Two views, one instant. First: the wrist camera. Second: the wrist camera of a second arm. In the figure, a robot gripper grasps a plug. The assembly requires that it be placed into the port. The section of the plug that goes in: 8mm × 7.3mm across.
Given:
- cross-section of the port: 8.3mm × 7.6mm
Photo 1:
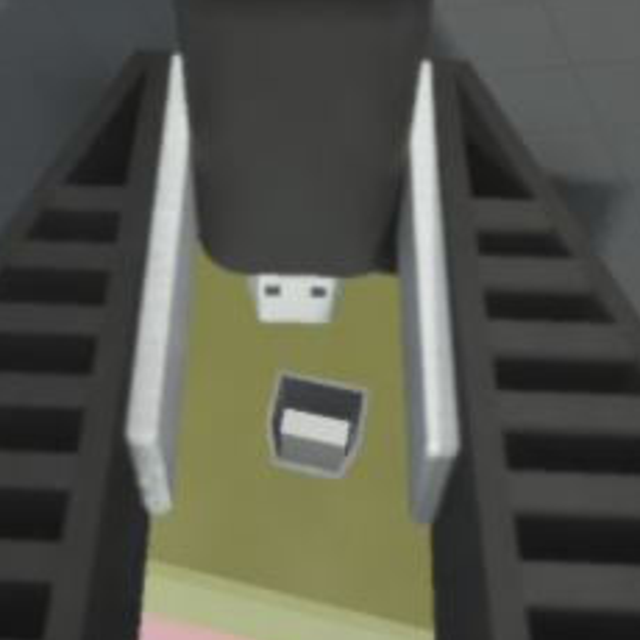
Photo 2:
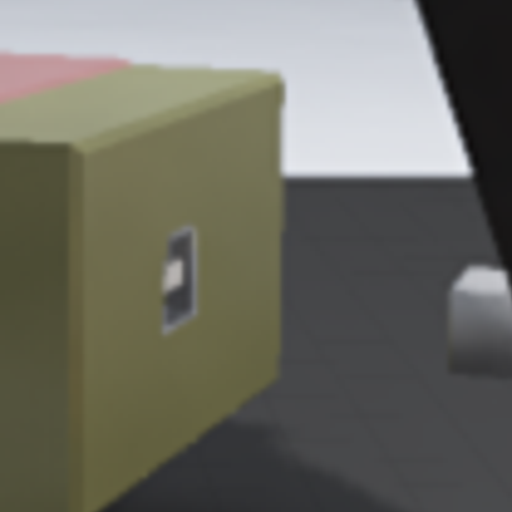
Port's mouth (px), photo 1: [314, 424]
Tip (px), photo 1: [295, 279]
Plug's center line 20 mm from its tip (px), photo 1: [298, 150]
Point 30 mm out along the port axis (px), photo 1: [305, 279]
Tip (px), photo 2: [458, 317]
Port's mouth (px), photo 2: [180, 277]
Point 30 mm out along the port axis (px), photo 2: [509, 301]
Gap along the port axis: 25.3 mm
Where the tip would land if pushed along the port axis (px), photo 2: [184, 297]
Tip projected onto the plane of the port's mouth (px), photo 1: [304, 398]
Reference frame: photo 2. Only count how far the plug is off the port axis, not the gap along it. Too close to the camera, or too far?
Too far.
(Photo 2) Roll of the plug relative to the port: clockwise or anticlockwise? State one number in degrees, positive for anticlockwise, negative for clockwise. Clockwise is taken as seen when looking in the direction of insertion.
11
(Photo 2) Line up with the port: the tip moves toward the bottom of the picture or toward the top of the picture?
Up
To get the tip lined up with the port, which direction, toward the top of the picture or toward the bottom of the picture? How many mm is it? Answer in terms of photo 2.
1.8 mm up
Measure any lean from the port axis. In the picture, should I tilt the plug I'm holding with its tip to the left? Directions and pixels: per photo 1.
No
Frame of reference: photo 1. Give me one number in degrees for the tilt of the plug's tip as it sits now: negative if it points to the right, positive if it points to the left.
+3°
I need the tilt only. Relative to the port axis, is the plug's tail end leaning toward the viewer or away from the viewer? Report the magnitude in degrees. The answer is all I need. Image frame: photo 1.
1 deg toward
